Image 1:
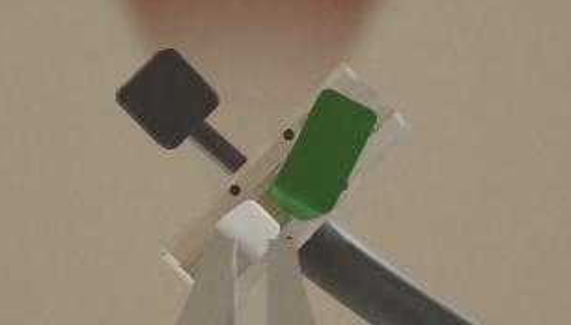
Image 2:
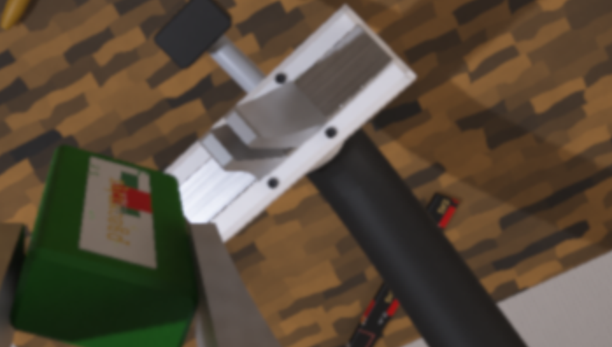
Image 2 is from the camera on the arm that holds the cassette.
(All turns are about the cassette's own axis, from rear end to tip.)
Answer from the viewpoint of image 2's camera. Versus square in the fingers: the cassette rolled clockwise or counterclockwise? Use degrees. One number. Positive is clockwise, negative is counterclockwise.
+17
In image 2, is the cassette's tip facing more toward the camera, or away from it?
away
